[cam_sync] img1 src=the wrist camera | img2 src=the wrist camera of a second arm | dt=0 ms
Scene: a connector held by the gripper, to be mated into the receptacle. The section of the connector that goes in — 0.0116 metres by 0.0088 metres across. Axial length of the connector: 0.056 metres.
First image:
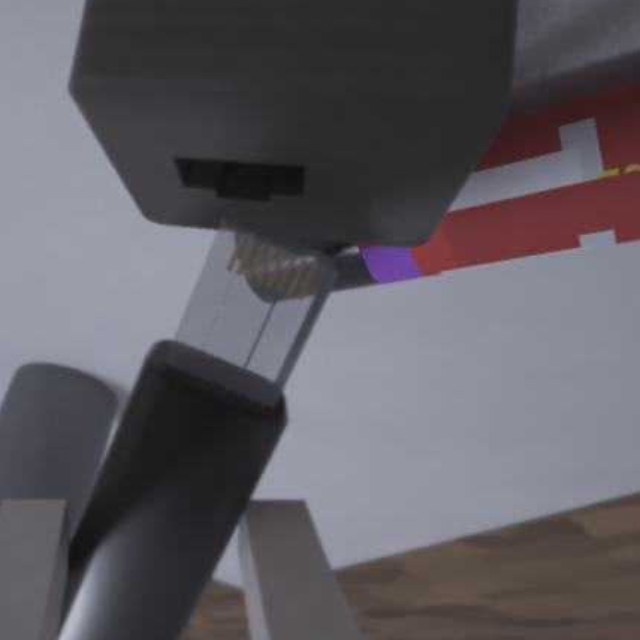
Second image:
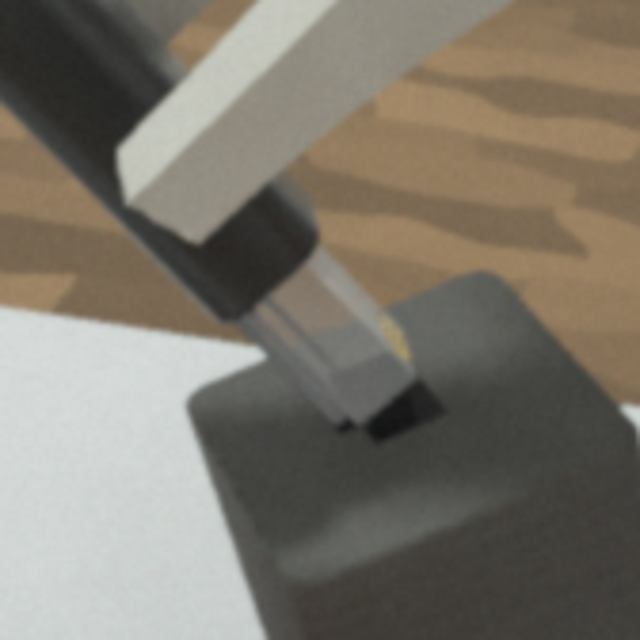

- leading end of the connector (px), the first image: (280,239)
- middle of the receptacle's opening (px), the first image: (239,177)
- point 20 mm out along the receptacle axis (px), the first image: (208,381)
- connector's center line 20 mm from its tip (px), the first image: (201,417)
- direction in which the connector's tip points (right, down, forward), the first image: [0.35, -0.89, -0.29]
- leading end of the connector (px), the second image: (381,377)
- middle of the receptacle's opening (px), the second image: (386,394)
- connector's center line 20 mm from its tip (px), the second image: (230,223)
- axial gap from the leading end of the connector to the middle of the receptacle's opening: 5.5 mm
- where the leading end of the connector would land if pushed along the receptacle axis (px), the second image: (394,425)
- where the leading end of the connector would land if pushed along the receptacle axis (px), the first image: (287,185)
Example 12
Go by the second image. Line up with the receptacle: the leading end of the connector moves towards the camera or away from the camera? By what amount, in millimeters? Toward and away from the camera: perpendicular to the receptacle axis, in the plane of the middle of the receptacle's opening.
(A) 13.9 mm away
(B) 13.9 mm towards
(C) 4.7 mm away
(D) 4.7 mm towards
C
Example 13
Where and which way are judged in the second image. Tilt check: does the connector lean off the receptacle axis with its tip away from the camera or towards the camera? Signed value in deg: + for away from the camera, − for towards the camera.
-13.0
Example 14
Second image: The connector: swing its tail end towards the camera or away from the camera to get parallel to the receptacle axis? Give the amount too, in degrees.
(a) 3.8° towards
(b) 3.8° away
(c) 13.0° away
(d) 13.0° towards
d
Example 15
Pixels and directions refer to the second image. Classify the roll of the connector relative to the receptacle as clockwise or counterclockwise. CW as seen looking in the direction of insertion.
clockwise
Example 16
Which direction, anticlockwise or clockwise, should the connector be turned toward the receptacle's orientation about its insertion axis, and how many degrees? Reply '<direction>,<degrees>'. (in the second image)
anticlockwise,9.9
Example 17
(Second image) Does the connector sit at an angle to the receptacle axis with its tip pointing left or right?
right
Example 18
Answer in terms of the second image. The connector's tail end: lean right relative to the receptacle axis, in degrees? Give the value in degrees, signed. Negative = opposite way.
-26.7
